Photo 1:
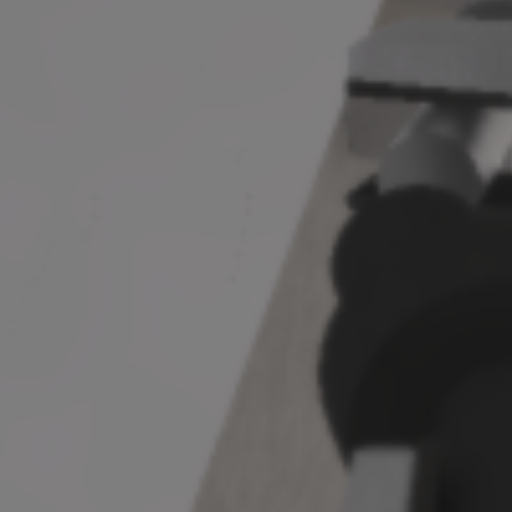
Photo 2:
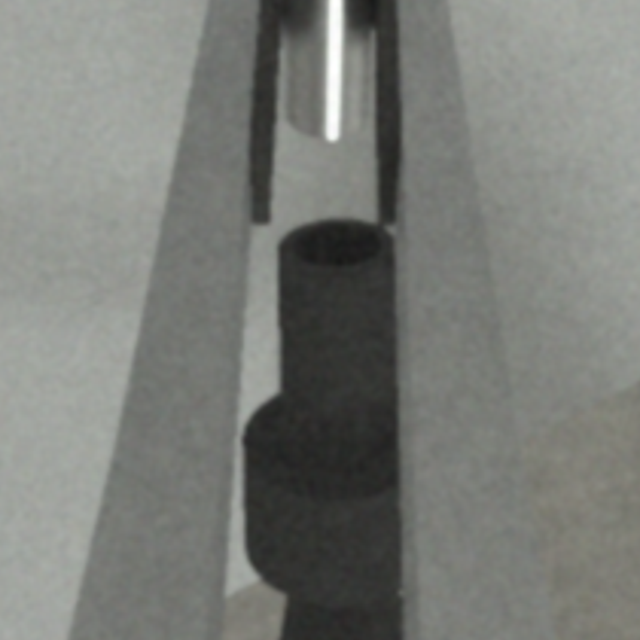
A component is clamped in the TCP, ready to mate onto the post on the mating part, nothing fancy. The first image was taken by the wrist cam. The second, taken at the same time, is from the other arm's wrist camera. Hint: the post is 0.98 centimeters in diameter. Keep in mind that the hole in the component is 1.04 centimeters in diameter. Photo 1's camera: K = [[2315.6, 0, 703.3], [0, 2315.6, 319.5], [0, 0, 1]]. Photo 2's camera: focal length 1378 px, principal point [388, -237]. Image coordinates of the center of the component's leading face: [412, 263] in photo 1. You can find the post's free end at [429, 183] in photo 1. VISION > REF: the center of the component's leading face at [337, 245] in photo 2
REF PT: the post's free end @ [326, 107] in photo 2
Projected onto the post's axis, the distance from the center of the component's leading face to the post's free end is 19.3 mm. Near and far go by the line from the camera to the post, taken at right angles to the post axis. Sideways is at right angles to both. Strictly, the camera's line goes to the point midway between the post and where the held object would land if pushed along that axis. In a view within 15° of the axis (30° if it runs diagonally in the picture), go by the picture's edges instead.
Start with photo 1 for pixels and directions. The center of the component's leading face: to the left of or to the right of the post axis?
right
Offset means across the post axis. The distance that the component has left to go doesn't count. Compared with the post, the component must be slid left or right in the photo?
Left
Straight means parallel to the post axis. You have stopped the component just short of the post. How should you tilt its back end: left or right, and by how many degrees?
Left, 19°
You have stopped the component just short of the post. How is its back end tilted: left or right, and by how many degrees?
Right, 19°
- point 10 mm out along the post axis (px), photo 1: [410, 213]
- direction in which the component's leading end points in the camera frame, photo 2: [-0.01, -0.99, -0.14]
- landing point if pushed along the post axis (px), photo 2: [341, 119]
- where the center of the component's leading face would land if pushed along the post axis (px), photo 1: [448, 202]
